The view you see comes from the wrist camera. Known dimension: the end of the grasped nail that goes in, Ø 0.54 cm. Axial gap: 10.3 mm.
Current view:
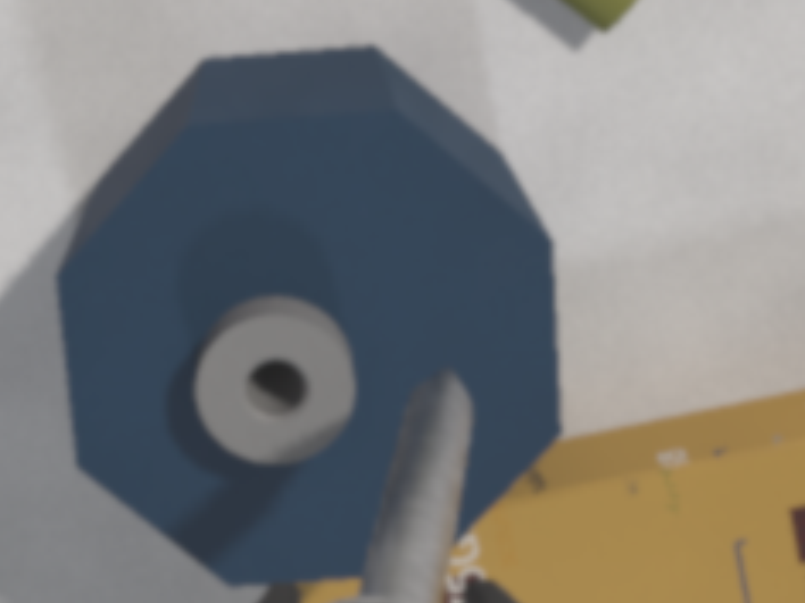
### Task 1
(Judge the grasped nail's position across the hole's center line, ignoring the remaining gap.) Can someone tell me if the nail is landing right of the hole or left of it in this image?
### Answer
It's landing right of it.
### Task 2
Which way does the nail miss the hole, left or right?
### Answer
right
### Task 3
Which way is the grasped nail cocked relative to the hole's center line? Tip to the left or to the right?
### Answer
Right
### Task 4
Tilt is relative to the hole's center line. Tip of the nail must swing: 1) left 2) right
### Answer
1
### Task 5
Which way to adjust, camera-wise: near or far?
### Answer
Far.
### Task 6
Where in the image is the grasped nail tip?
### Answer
[448, 370]
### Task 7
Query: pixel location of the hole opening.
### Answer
[275, 390]
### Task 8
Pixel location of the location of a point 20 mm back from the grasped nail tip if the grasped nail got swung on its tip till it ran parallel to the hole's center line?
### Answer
[478, 478]
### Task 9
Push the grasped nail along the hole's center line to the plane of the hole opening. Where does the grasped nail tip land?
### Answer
[435, 325]
